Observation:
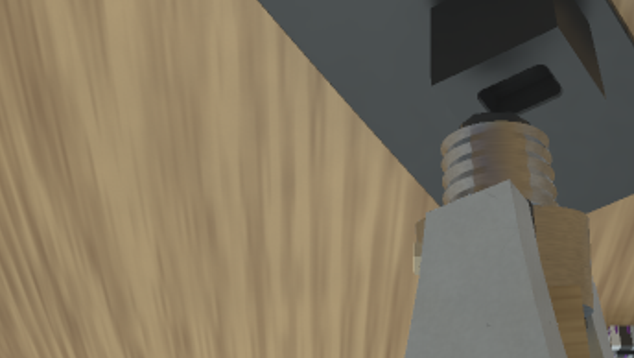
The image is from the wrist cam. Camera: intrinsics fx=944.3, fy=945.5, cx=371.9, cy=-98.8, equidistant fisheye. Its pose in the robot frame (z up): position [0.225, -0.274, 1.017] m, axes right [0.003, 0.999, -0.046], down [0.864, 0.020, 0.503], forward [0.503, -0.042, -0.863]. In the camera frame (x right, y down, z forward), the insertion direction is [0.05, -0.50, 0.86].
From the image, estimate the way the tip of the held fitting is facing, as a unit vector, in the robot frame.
[-0.03, -0.02, -1.00]
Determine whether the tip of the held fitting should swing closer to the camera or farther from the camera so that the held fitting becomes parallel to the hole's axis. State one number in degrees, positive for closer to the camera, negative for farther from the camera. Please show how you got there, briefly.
If it were straight, the held fitting would be seen about 44° from end-on
It's seen about 46° from end-on
Its tail end leans 46 - 44 = 2° farther from the camera, so its tip points closer to the camera
Answer: -2
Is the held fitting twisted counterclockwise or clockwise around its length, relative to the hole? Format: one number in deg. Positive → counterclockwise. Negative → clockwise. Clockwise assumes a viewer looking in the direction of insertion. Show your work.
Across its tip, its midline runs from (473, 120) to (511, 119)
Matched to the hole, that would run from (476, 127) to (509, 112)
So it's rolled about 30° clockwise
Answer: -30
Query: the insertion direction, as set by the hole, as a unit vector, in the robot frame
[0.00, 0.00, -1.00]
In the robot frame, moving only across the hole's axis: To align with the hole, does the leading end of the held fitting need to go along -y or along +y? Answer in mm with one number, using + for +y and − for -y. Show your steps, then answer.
Move right ≈ 5.4 mm, along [-0.15, 0.99, 0.00]
Move farther from the camera ≈ 1.3 mm, along [0.99, 0.15, 0.00]
y: 5.4 × 0.99 + 1.3 × 0.15 = 5.5 mm
Answer: +5.5
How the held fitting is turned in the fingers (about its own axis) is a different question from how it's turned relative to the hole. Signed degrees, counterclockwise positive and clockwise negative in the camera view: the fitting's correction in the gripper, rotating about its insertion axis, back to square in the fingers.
30°
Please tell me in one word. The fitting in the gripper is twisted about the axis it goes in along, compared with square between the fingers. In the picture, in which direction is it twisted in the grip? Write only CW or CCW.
CW
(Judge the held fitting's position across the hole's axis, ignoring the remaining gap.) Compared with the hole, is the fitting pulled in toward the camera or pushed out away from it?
Pulled in
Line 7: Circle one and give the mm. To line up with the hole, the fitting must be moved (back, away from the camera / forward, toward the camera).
Back, away from the camera, 1.3 mm
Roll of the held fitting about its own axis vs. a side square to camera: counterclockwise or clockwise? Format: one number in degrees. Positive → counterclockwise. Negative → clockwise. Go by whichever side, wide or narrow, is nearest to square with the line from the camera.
-6
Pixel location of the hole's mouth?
(520, 94)
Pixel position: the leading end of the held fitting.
(492, 120)
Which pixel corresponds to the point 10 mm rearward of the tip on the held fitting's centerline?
(496, 161)
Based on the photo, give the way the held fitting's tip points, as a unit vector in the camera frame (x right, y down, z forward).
[0.03, -0.53, 0.85]
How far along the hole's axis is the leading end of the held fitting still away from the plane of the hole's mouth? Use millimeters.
7.7 mm
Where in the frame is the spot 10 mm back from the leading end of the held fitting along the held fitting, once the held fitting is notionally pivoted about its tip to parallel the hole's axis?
(495, 160)
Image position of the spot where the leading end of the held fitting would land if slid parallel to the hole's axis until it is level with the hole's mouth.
(490, 91)
